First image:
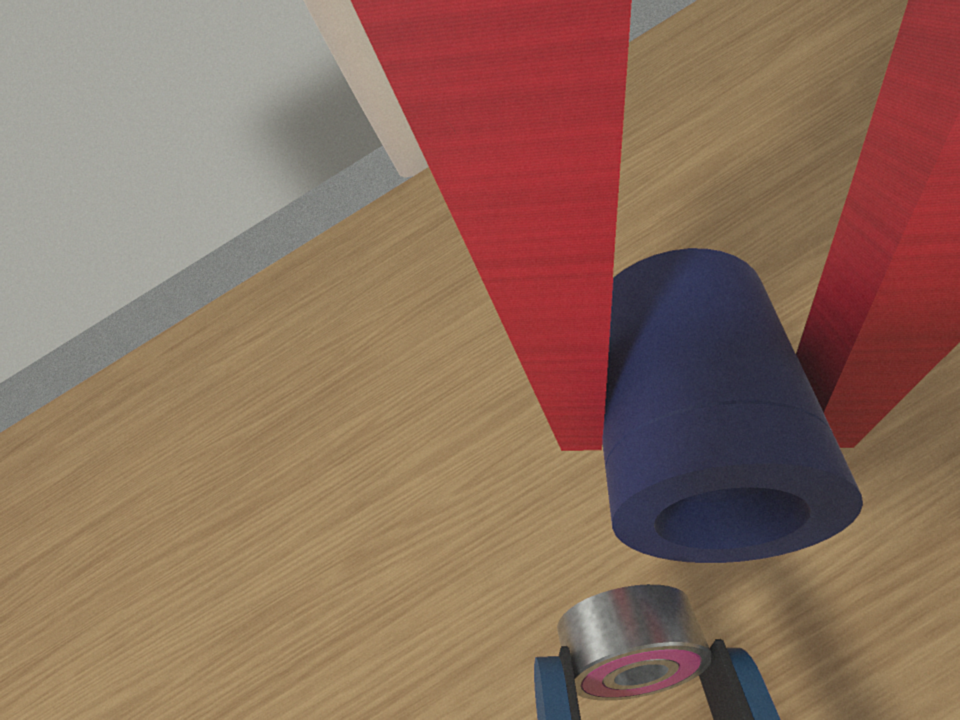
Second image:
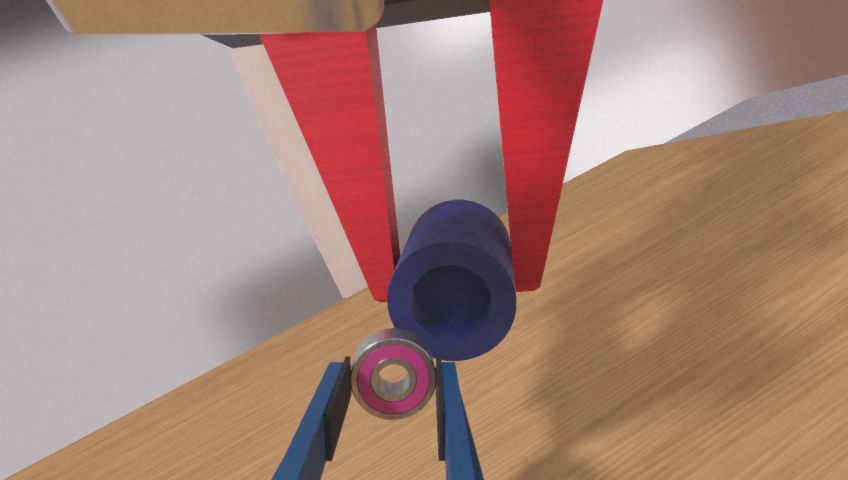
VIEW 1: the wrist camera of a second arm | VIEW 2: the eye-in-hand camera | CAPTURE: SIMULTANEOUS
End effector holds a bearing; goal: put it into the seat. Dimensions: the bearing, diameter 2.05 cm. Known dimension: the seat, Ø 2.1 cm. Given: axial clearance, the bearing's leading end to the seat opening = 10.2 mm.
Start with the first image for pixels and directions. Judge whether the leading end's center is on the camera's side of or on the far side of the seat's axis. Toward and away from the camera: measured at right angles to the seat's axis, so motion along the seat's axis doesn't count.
Far side
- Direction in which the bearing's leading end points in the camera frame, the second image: [-0.06, -0.16, 0.99]
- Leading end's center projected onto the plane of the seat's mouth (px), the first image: (615, 550)
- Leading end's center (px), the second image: (393, 367)
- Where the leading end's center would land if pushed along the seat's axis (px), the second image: (398, 347)
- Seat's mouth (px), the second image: (451, 303)
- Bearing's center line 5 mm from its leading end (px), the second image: (393, 375)
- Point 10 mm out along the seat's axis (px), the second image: (448, 320)
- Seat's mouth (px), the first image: (729, 521)
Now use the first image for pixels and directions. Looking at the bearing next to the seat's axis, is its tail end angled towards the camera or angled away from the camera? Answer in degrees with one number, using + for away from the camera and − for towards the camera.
-5
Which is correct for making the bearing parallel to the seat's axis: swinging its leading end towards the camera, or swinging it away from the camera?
Towards
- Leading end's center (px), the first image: (622, 617)
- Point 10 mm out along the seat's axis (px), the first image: (748, 593)
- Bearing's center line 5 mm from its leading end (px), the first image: (633, 652)
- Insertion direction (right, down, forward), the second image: [0.10, -0.31, 0.95]
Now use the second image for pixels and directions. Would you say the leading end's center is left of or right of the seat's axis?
Left
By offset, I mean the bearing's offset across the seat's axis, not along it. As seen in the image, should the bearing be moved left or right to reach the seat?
Right
